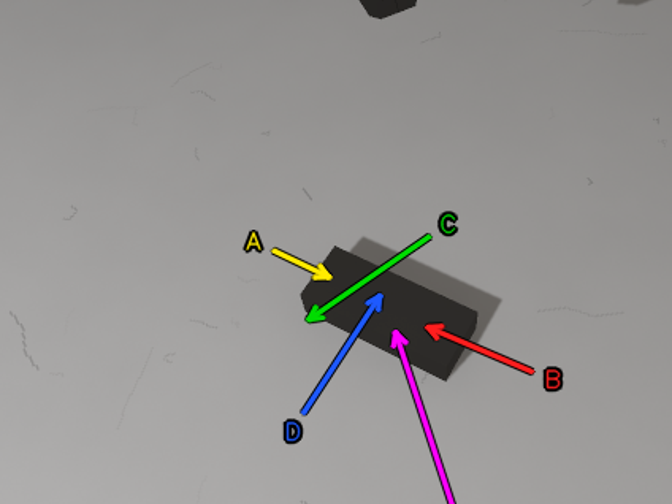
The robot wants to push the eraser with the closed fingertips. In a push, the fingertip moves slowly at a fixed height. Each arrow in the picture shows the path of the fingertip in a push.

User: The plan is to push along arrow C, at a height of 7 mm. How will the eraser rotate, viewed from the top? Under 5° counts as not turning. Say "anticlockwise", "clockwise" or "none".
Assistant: anticlockwise
